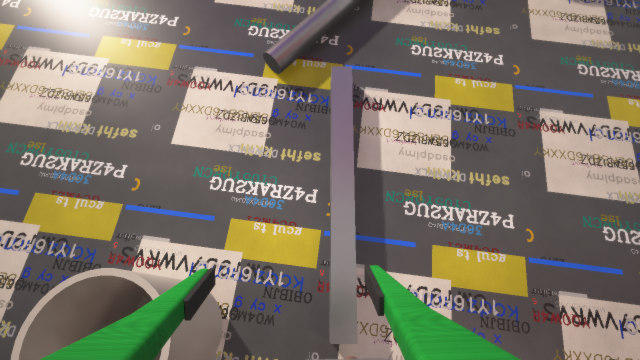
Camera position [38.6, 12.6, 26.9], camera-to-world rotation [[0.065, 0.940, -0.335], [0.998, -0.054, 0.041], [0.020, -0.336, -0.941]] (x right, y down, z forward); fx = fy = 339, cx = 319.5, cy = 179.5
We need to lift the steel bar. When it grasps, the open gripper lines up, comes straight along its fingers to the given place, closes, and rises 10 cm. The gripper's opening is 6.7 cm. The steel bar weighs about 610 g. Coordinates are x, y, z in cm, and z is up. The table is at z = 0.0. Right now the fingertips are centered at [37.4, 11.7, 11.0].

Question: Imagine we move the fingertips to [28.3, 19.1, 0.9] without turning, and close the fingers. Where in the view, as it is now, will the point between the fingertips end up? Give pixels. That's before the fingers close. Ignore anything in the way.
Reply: [383, 165]

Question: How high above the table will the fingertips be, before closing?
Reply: 0.9 cm

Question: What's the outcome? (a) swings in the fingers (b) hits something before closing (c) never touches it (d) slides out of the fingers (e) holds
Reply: b
